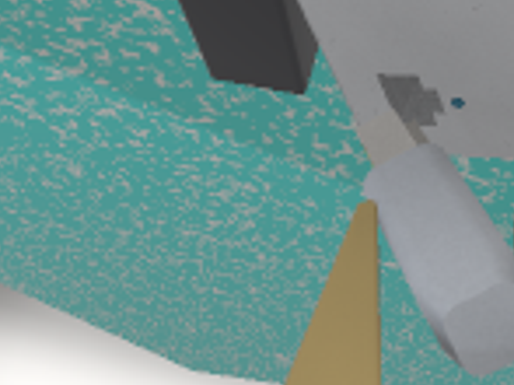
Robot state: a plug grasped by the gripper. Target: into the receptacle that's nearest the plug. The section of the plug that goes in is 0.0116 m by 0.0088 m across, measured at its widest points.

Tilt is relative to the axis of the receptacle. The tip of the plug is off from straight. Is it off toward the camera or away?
away
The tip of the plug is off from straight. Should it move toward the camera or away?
toward
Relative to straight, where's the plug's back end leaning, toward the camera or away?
It's leaning toward the camera.
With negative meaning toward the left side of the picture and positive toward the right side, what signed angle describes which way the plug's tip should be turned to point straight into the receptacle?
+23°
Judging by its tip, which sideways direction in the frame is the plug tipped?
Left
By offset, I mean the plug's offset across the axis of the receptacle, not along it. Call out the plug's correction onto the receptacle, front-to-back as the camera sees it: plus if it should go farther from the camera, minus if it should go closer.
+2 mm
